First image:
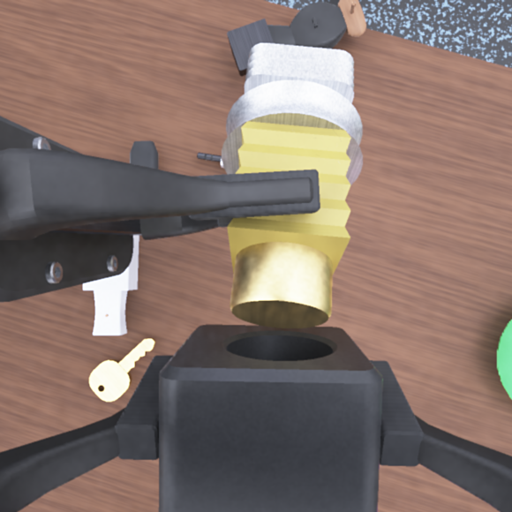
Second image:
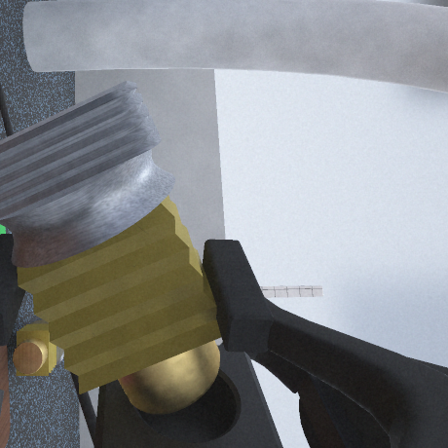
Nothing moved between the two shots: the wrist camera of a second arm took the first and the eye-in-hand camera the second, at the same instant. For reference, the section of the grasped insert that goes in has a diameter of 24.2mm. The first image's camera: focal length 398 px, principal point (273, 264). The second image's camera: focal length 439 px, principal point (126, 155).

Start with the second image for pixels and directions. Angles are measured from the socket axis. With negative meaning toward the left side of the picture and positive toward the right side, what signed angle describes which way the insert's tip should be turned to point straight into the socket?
-27°
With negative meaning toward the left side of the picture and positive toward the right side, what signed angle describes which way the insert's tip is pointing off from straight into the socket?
+27°
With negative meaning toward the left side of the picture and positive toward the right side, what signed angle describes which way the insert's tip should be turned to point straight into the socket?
-27°
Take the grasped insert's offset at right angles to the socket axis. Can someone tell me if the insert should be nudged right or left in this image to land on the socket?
It should be nudged right.
